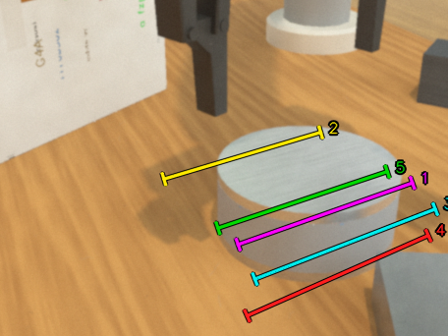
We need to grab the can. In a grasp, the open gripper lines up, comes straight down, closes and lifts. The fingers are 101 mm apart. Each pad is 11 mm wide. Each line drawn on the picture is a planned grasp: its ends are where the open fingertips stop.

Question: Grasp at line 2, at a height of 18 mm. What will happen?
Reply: The fingers miss it, and close on air.
